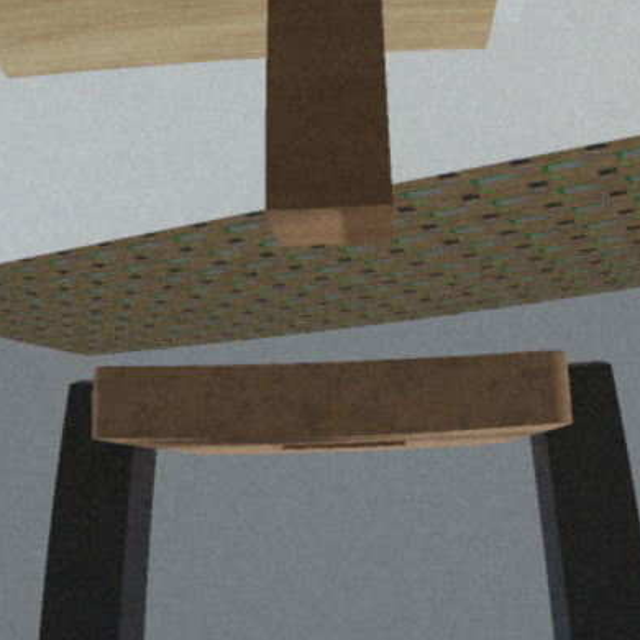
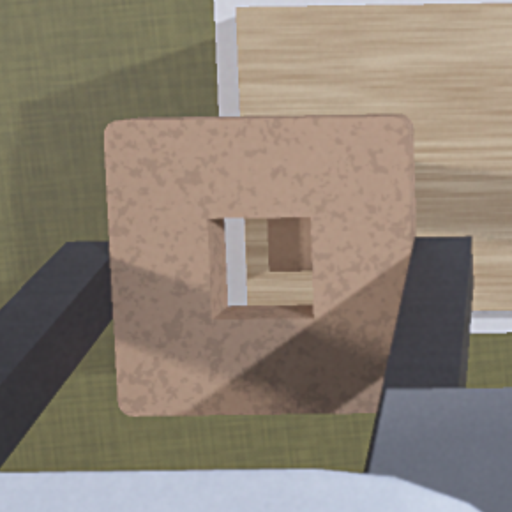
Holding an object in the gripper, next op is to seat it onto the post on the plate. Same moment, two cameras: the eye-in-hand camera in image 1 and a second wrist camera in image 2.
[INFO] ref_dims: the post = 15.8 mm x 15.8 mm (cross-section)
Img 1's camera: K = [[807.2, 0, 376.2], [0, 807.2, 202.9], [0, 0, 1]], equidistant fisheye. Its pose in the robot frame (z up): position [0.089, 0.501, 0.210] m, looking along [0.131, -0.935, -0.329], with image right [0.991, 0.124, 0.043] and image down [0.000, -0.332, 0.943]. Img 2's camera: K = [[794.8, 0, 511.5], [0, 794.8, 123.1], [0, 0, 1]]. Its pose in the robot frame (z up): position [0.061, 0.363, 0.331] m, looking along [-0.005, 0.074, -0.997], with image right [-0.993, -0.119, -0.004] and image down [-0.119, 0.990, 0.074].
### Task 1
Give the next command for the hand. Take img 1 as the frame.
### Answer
It's lined up and straight, so guide it straight on.
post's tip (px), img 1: [332, 227]
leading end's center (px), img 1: [338, 388]
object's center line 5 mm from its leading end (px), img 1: [339, 427]
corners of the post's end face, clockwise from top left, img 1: [264, 210], [393, 204], [392, 241], [280, 246]
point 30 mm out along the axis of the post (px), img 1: [340, 459]
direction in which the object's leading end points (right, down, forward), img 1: [-0.04, -0.94, 0.33]
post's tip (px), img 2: [307, 231]
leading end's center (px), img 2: [274, 257]
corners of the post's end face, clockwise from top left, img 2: [265, 192], [347, 190], [349, 270], [269, 271]
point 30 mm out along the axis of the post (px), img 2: [258, 271]
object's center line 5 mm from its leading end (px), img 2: [265, 265]
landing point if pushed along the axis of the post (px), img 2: [307, 231]
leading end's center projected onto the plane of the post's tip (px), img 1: [333, 227]
